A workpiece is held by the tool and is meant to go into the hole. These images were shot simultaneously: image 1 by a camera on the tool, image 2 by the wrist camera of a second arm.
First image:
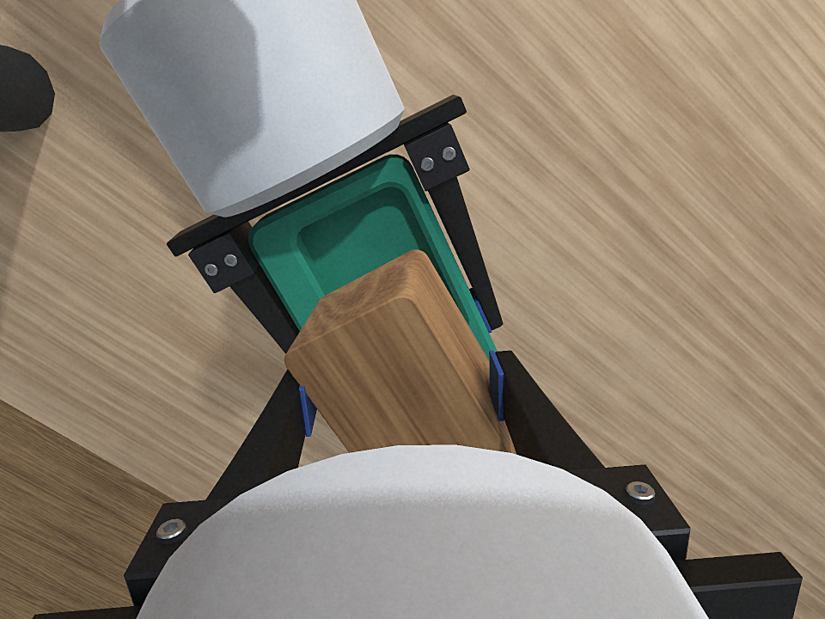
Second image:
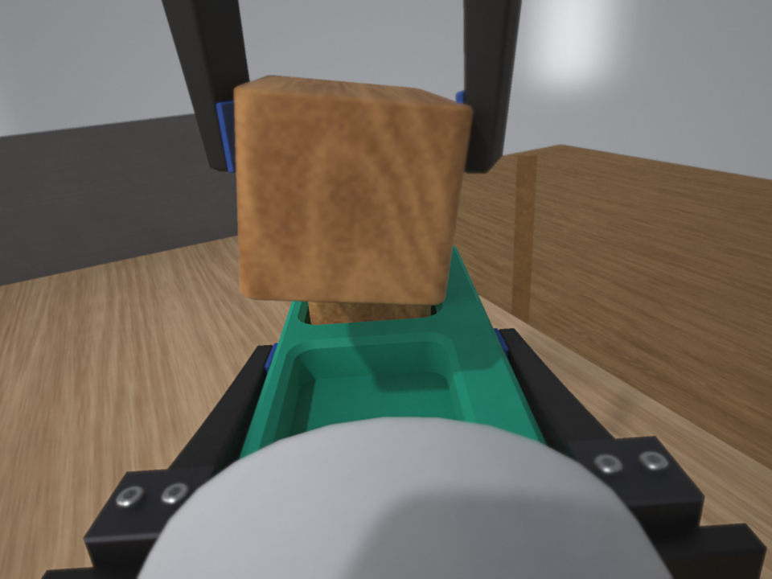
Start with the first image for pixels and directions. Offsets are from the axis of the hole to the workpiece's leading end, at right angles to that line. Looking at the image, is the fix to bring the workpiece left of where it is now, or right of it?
The fix is to bring it left.

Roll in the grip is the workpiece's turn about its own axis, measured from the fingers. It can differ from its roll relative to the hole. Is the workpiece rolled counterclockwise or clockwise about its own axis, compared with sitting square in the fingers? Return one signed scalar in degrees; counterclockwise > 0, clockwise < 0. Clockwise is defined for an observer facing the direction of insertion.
27

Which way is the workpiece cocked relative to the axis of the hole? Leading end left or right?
right

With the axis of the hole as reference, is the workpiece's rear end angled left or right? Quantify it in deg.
left, 8 deg

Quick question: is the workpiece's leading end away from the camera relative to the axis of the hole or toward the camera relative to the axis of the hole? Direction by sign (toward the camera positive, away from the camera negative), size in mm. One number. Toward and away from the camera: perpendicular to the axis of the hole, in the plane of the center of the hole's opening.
-11.6

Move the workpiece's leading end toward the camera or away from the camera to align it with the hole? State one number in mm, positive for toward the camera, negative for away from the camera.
11.6

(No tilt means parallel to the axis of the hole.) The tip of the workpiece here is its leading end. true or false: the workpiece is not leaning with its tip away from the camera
true

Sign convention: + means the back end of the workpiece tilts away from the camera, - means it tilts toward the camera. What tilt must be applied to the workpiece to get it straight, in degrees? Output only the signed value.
-3

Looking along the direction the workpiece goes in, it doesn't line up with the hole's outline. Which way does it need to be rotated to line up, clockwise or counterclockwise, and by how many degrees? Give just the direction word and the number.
clockwise 5

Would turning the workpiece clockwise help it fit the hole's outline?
Yes.
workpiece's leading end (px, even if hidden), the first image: [413, 348]
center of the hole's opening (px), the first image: [382, 284]
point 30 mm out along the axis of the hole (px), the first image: [381, 312]
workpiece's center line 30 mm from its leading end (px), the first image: [402, 399]
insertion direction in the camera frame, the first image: [-0.04, -0.35, 0.93]
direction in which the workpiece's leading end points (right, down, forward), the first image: [0.10, -0.41, 0.91]
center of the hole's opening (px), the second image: [369, 402]
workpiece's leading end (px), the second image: [340, 250]
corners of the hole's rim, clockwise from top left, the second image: [295, 344], [443, 334], [486, 496], [250, 512]
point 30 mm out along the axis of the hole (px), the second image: [358, 289]
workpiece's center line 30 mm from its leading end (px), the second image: [348, 120]
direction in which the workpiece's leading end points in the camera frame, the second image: [-0.09, 0.91, 0.40]
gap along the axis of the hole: 34.3 mm
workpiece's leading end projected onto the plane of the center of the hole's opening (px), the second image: [353, 371]
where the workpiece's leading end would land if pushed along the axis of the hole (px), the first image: [409, 311]

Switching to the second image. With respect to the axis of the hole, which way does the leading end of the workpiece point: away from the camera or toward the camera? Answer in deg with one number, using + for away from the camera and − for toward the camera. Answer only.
1

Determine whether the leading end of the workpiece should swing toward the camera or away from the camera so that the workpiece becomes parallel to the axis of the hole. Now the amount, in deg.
toward, 1 deg
